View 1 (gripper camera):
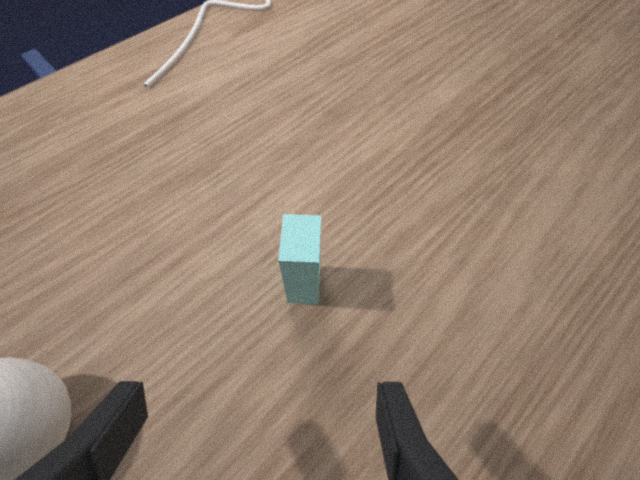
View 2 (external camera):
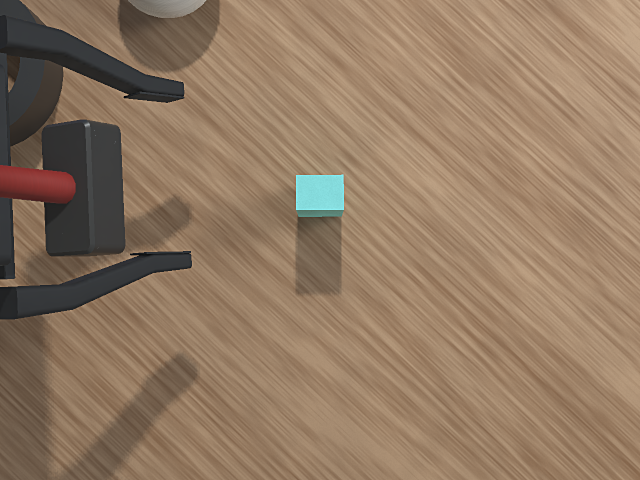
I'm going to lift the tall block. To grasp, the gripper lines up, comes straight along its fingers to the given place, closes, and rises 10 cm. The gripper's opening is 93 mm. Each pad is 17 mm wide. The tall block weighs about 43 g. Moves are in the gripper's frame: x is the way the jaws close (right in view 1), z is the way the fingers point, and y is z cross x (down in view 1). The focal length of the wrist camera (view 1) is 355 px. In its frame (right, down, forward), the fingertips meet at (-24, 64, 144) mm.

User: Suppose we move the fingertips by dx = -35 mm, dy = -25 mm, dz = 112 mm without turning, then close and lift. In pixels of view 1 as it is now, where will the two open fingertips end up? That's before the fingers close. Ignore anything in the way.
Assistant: (166, 253) and (302, 253)

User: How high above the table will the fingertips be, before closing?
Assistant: 28 mm

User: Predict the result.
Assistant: A finger hits the tall block on the way in.

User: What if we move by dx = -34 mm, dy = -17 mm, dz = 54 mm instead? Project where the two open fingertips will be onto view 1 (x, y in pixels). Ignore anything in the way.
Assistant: (125, 300) and (299, 301)

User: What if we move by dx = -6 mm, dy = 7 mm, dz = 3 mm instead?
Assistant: (137, 407) and (360, 408)

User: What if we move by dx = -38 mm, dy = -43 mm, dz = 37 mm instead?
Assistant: (88, 267) and (287, 268)

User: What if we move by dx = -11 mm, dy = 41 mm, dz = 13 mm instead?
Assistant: (146, 451) and (344, 451)
